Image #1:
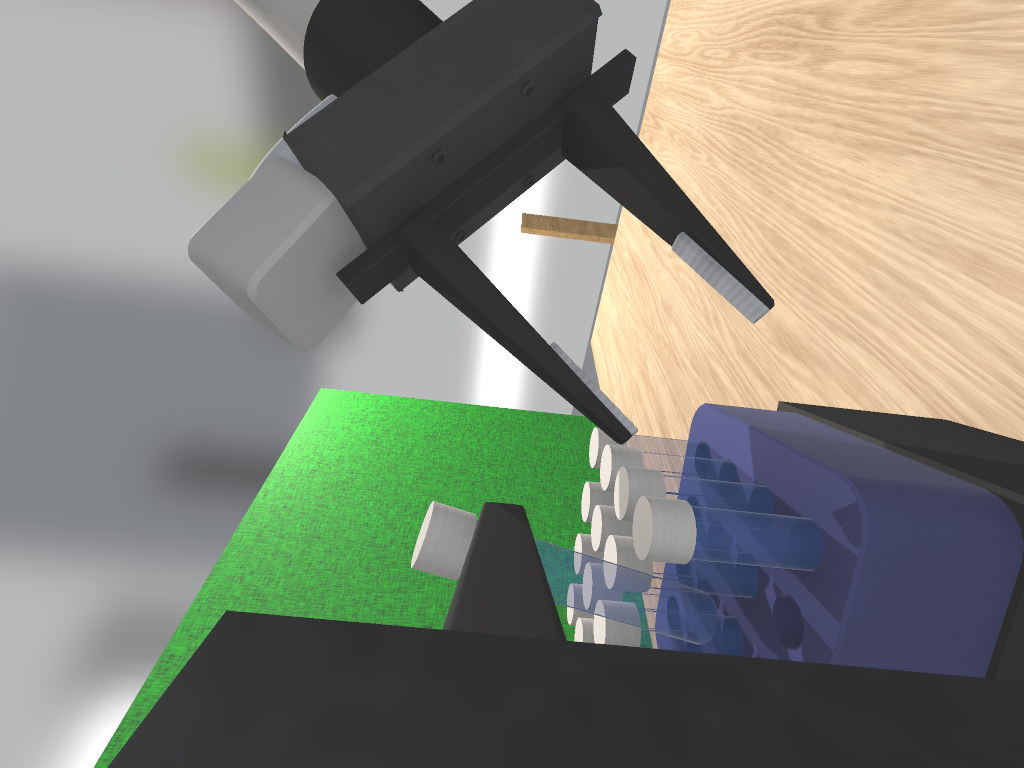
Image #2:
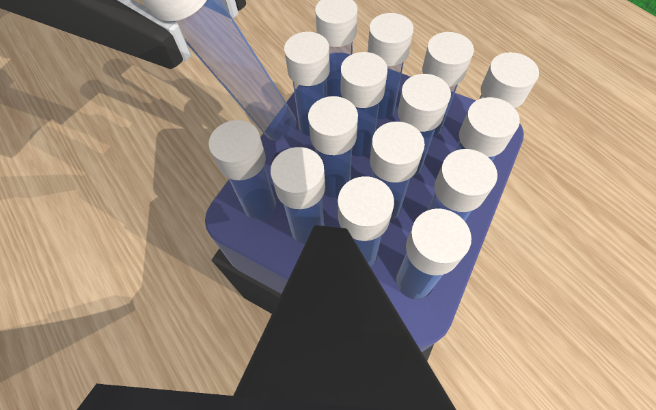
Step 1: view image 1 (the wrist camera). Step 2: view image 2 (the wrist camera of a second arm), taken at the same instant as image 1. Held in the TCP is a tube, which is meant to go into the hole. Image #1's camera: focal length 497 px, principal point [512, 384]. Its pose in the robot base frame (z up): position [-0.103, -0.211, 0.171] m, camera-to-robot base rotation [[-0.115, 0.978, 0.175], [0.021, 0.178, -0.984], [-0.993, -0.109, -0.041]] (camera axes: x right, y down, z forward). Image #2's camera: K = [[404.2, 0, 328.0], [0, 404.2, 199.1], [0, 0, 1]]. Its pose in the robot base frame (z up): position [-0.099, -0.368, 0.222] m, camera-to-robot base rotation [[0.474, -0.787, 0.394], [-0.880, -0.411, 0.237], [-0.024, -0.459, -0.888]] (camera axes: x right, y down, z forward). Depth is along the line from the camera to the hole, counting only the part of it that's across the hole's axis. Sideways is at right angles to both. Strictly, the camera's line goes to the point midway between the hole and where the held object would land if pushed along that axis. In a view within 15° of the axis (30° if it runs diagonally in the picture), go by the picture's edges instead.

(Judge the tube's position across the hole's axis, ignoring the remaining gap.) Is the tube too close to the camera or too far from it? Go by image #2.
Too far
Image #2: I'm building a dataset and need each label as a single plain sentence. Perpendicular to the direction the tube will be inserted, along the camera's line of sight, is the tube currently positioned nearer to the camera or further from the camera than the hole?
It is positioned further from the camera.
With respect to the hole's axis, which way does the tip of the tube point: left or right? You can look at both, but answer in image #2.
right
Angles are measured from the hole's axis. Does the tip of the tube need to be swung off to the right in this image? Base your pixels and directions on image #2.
No.
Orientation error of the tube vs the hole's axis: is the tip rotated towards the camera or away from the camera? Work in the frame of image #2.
away
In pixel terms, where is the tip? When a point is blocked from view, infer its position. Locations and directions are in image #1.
[702, 618]
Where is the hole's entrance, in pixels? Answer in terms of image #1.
[787, 621]
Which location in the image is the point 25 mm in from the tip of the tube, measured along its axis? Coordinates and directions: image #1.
[605, 588]
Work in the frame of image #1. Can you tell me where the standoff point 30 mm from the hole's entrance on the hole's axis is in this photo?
[660, 609]
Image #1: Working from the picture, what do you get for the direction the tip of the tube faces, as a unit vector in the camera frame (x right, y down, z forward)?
[0.93, 0.34, 0.17]
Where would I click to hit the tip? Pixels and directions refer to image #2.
[280, 125]
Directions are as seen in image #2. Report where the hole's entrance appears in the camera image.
[287, 161]
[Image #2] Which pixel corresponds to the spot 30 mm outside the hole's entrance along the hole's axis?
[276, 108]
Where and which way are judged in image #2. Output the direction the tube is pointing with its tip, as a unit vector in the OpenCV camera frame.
[0.22, 0.28, 0.93]
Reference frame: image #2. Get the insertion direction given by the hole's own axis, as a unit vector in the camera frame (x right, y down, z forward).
[0.02, 0.46, 0.89]
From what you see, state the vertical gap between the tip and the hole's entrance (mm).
20.1
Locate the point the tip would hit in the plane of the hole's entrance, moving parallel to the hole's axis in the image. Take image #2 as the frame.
[287, 159]
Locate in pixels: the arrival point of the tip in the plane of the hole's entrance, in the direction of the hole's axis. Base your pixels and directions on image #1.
[788, 626]
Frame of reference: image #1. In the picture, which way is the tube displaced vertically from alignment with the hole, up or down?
Down
